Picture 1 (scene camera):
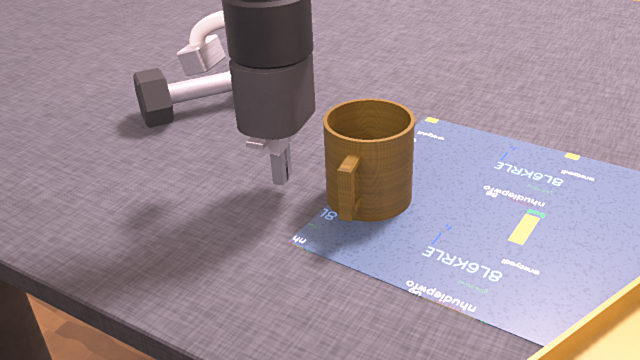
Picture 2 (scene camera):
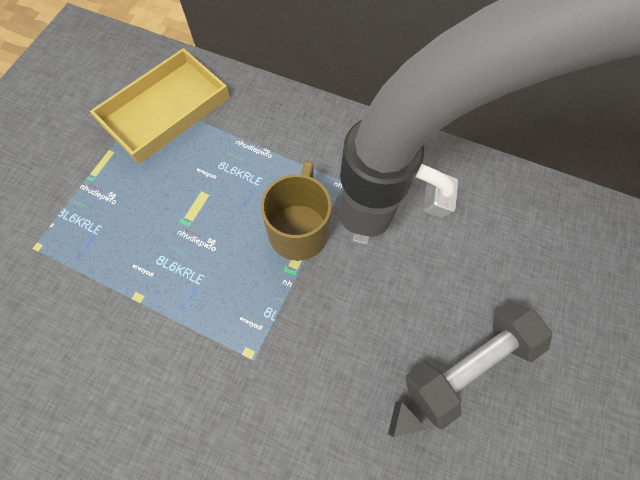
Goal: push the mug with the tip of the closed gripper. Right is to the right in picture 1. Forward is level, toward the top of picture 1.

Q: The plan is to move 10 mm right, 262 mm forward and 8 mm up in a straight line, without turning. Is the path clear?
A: No.
